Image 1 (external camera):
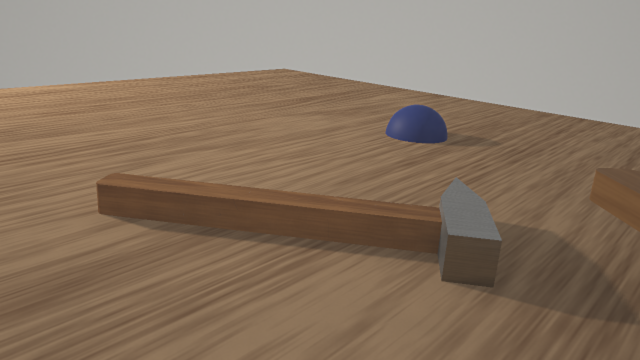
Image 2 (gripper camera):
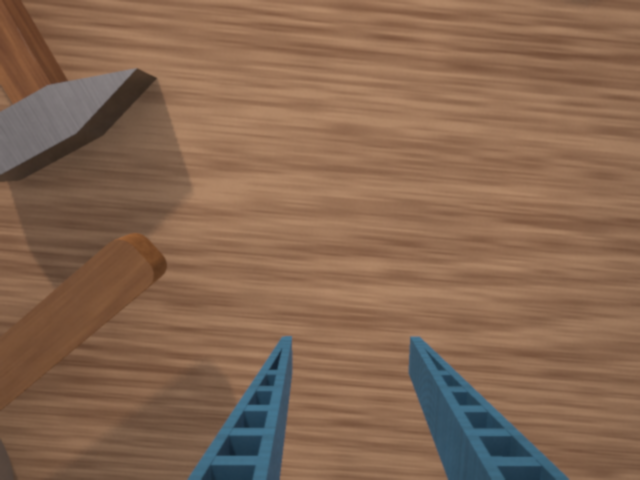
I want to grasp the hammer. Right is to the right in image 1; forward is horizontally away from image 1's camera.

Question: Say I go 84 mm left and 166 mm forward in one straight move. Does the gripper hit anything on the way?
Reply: No.
